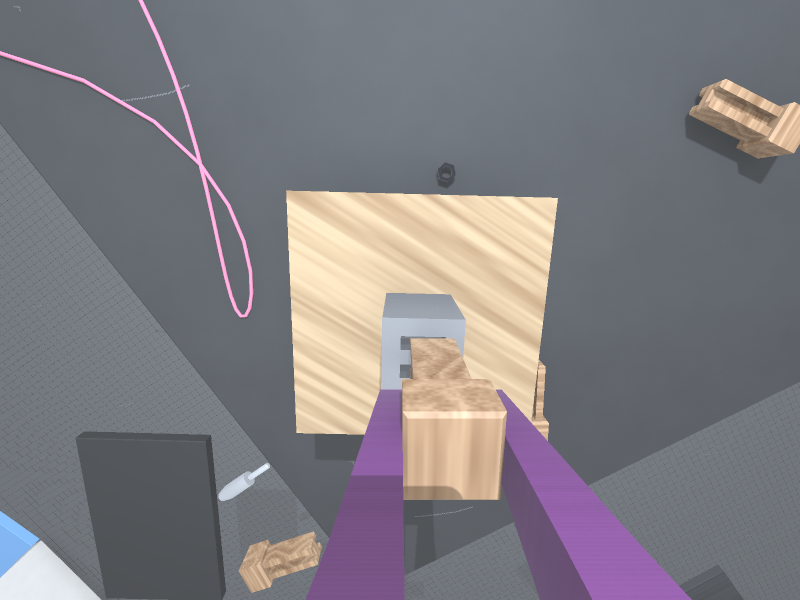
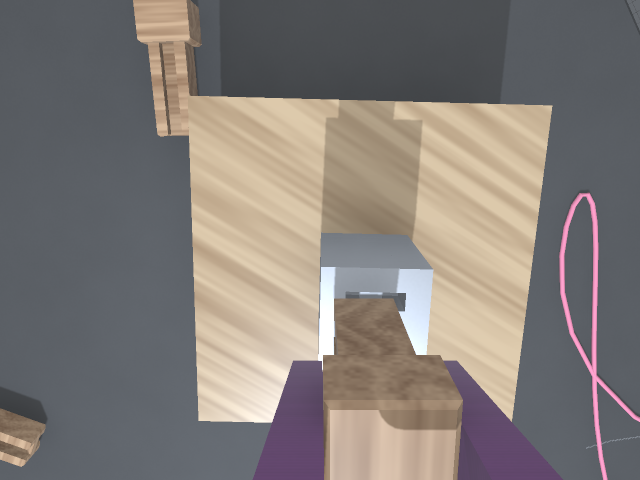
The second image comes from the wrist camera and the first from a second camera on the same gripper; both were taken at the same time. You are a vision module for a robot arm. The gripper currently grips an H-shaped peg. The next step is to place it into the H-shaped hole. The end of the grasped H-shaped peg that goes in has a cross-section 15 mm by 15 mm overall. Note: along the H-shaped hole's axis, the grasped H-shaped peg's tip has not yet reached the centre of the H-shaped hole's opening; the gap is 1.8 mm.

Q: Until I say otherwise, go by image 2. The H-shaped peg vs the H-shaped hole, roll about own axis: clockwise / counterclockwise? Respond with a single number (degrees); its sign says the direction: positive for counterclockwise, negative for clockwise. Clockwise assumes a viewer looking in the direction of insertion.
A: 1.5
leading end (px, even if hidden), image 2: (362, 324)
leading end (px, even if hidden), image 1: (431, 358)
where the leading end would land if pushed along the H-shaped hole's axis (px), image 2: (362, 322)

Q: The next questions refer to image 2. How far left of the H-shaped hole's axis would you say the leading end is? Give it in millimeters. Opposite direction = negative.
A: 3.2

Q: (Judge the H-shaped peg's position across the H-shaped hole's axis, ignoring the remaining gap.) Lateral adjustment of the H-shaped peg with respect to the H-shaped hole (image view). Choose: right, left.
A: Right
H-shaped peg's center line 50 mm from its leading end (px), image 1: (451, 447)
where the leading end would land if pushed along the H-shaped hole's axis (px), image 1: (431, 356)
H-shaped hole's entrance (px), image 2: (374, 320)
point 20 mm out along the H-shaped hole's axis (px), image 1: (426, 383)
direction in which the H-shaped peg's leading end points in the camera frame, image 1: [0.00, -0.23, 0.97]
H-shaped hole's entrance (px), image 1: (422, 357)
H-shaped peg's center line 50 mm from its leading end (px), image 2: (388, 447)
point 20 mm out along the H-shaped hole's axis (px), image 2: (383, 355)

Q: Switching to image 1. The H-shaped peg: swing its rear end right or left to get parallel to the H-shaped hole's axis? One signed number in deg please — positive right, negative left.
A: 0.0

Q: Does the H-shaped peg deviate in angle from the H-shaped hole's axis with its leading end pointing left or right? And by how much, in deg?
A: 0.0°
